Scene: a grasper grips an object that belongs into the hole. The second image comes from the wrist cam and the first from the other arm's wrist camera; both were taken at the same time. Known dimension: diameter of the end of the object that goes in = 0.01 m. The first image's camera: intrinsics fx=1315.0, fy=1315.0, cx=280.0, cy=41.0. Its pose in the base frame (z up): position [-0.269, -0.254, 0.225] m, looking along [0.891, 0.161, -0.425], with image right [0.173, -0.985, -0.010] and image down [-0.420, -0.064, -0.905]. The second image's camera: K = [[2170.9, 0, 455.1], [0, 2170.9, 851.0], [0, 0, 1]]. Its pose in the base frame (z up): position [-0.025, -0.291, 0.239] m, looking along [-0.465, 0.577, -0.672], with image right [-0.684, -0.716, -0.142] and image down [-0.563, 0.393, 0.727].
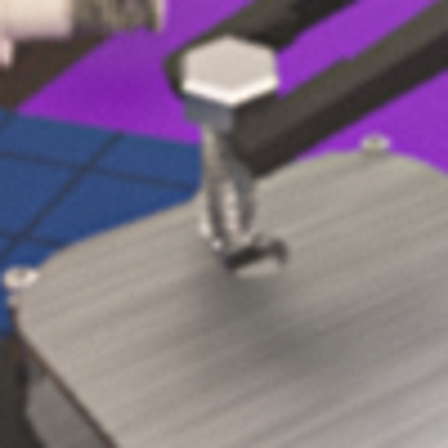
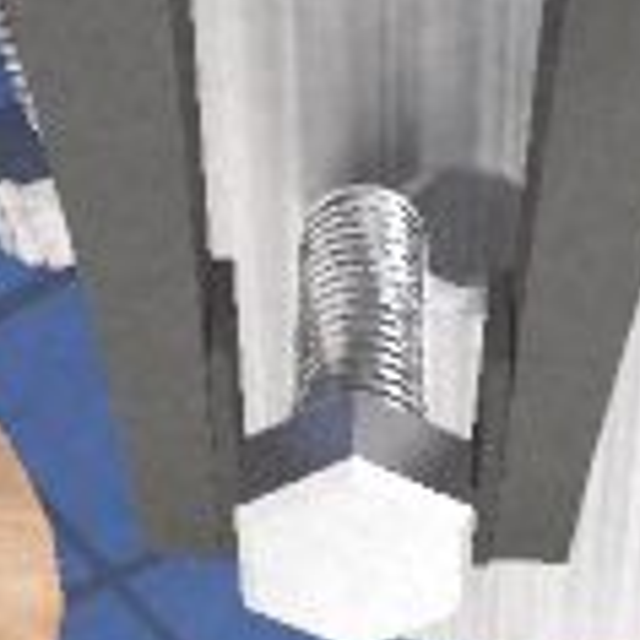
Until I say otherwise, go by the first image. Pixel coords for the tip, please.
(229, 229)
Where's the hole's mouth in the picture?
(252, 254)
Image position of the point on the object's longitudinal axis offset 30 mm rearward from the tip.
(229, 97)
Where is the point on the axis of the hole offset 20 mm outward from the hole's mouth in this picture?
(250, 156)
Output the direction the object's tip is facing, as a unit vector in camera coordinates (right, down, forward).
[-0.02, 0.82, 0.57]
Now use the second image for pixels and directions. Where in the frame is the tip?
(363, 235)
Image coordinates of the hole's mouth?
(465, 242)
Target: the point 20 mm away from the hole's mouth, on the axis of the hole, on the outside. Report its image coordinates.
(427, 393)
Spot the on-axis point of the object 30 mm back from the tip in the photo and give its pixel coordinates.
(357, 500)
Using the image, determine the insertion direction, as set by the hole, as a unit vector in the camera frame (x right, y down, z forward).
[0.14, -0.73, 0.67]
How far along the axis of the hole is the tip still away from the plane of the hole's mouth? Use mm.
1 mm
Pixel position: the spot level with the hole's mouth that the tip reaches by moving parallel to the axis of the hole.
(365, 229)
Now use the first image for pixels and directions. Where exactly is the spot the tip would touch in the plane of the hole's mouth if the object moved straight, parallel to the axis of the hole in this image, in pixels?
(229, 233)
